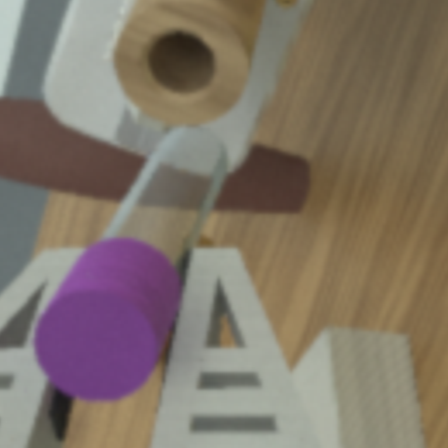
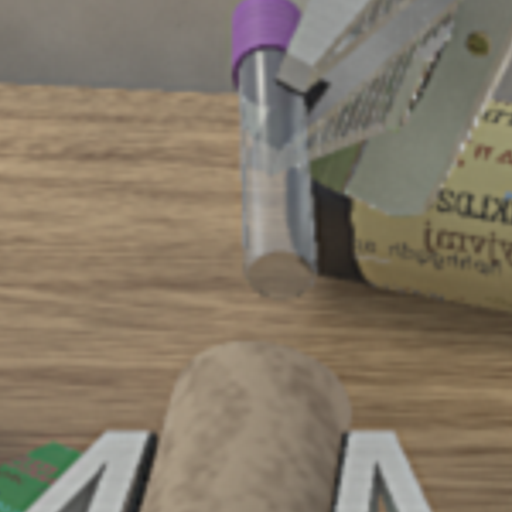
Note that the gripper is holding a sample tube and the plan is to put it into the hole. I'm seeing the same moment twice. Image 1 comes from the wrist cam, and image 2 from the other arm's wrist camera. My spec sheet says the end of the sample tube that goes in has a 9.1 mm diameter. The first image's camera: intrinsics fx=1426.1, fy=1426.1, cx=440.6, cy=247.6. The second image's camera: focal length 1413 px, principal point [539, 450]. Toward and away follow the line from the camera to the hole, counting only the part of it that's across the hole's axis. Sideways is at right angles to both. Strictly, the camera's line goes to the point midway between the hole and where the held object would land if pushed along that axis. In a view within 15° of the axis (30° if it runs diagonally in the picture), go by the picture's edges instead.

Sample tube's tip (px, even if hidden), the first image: [193, 158]
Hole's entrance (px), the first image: [181, 66]
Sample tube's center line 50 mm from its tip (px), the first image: [109, 319]
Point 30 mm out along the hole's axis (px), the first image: [147, 162]
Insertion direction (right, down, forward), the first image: [-0.02, -0.51, 0.86]
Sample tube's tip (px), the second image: [280, 276]
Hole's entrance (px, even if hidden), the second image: [263, 407]
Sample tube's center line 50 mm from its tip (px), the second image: [269, 48]
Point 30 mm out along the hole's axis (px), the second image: [296, 241]
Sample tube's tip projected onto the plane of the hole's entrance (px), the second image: [246, 441]
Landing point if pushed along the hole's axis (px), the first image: [220, 64]

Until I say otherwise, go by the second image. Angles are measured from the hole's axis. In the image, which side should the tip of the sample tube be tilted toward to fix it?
Left

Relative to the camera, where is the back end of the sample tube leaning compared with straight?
Toward the camera

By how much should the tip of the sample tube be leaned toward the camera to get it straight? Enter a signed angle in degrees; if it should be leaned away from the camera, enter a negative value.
2°

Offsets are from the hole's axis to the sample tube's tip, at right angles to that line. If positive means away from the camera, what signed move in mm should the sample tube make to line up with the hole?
-5.6 mm
